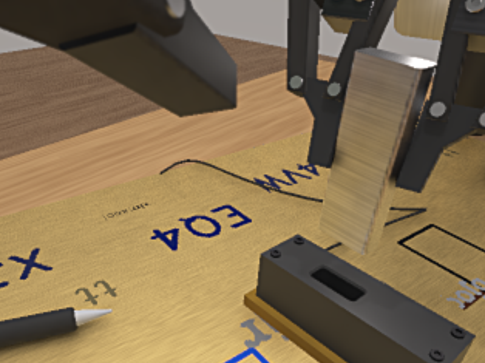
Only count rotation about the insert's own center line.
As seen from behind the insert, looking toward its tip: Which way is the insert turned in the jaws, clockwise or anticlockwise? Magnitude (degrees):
19.0 degrees clockwise
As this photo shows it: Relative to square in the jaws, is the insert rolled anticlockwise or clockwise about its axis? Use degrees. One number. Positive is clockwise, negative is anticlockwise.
19.0
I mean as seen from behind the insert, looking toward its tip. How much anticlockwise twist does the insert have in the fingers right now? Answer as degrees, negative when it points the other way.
-19.0
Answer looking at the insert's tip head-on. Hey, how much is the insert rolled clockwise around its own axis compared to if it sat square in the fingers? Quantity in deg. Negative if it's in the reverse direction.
-19.0
